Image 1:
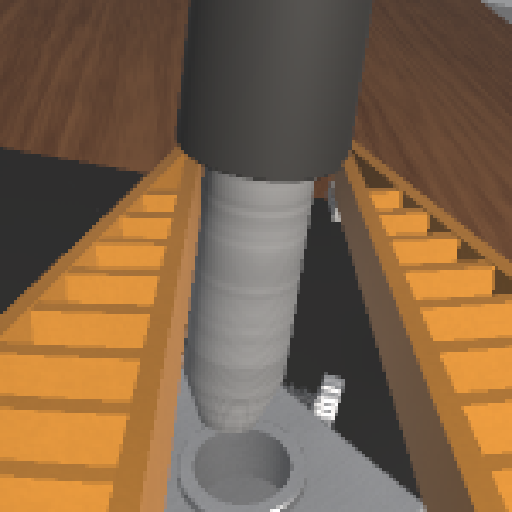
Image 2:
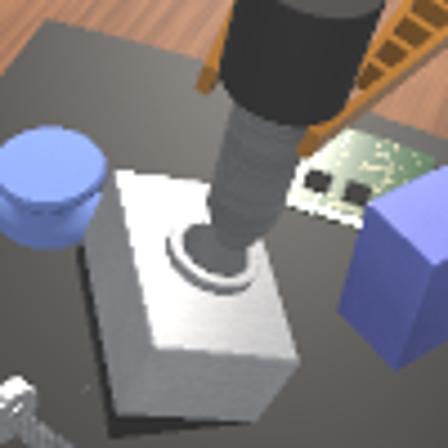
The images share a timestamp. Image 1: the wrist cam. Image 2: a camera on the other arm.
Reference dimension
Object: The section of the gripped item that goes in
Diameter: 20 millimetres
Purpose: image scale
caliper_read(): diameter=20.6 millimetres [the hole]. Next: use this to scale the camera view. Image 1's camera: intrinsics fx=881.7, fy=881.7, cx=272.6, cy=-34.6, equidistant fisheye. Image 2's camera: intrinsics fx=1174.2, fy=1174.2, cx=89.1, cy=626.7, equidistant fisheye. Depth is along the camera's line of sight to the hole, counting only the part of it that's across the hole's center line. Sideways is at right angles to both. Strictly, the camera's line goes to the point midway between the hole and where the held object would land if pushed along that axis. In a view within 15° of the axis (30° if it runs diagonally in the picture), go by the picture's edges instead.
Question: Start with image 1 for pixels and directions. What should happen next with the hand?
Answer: Tilt the gripped item's back end 7.1° left and 12.7° toward the camera, pivoting on its tip. Shift the gripped item 3 mm right and 4 mm toward the camera. Then push it straight in.
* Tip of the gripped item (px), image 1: [228, 415]
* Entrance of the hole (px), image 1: [242, 465]
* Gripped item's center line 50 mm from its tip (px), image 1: [255, 200]
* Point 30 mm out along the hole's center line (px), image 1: [239, 377]
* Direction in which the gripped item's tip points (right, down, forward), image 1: [-0.12, 0.98, 0.17]
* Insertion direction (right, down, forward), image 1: [-0.01, 0.92, 0.39]
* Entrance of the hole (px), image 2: [215, 249]
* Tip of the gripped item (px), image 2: [235, 232]
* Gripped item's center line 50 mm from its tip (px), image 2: [274, 109]
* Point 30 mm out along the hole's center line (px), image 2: [258, 176]
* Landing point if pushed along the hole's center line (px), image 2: [217, 262]
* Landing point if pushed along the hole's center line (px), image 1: [229, 449]
